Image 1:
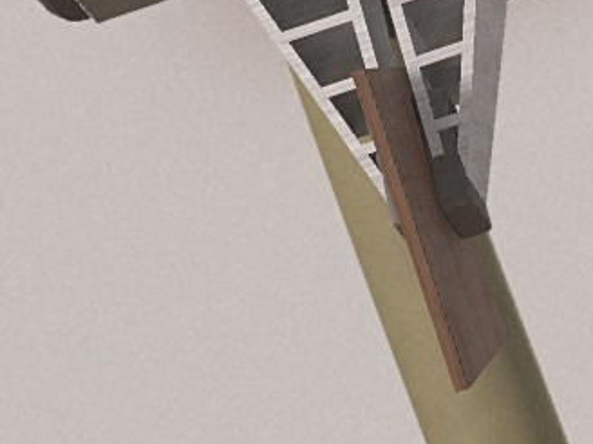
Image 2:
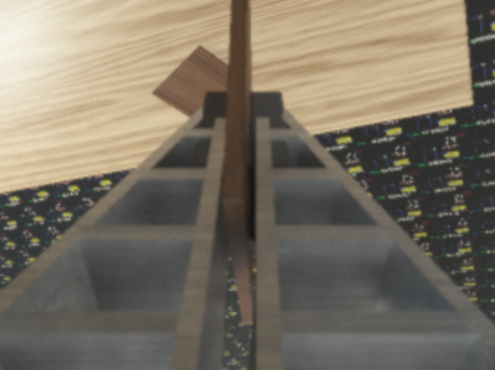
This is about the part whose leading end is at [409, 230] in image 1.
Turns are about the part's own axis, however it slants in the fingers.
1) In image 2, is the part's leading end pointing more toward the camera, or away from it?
Away
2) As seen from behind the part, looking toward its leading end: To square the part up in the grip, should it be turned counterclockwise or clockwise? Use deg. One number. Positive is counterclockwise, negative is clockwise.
0
